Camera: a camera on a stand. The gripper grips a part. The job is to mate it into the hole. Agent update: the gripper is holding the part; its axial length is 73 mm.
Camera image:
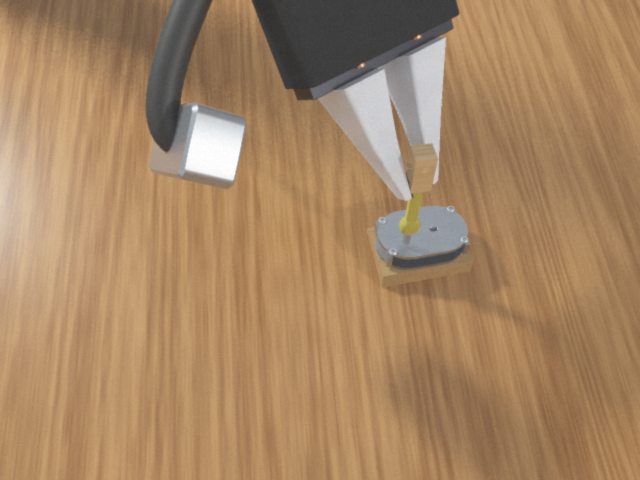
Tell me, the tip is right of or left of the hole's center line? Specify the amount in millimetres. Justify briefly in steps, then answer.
Tip at (406, 243), hole at (433, 229)
Gap along the axis ≈ 2.2 mm
Pushed straight in, it lands at (405, 246)
Its miss has a component of 23.4 px left
Scale that way ≈ 1.73 px/mm
Offset = 23.4 / 1.73 = 13.5 mm
=> 13.5 mm left
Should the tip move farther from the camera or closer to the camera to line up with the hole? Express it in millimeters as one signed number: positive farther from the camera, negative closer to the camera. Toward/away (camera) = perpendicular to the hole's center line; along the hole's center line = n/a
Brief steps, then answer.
Tip at (406, 243), hole at (433, 229)
Gap along the axis ≈ 2.2 mm
Pushed straight in, it lands at (405, 246)
Its miss has a component of 22.3 px closer to the camera
Scale that way ≈ 1.35 px/mm
Offset = 22.3 / 1.35 = 16.5 mm
=> 16.5
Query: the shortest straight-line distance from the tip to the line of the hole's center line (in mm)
21.4
